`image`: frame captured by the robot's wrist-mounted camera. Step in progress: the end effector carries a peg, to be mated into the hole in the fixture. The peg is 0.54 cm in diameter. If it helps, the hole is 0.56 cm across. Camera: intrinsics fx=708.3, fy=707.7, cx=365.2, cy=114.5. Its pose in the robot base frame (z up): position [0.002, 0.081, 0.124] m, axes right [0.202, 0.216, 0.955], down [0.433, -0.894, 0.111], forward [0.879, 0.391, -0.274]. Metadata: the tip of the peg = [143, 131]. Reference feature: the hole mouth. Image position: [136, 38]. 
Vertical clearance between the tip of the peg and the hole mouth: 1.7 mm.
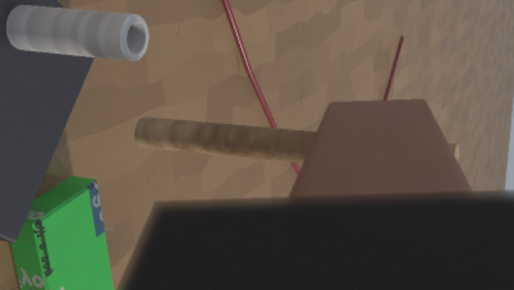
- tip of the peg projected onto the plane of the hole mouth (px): [135, 130]
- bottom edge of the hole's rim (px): [134, 54]
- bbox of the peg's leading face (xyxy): [134, 116, 152, 146]
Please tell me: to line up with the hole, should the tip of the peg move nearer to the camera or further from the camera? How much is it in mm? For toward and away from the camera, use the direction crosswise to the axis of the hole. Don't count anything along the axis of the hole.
nearer, 2.8 mm
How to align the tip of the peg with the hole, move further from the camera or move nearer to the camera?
nearer
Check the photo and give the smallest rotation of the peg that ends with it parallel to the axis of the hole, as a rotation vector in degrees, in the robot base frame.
[2, 1, 0]
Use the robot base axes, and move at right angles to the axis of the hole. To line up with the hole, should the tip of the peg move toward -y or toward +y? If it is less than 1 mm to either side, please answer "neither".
+y
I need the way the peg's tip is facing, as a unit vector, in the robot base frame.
[0.02, -0.03, -1.00]
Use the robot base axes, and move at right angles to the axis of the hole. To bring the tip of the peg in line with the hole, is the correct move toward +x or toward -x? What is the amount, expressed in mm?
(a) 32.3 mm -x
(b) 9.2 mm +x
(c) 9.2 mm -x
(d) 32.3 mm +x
c
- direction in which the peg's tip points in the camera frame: [-0.96, -0.08, 0.28]
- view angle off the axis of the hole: 56 degrees
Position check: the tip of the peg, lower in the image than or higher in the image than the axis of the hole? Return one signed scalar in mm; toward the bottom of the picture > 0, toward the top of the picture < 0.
16.3
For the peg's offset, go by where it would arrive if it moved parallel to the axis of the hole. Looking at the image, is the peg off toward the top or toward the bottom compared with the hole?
It's off toward the bottom of the image.
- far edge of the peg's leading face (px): [152, 131]
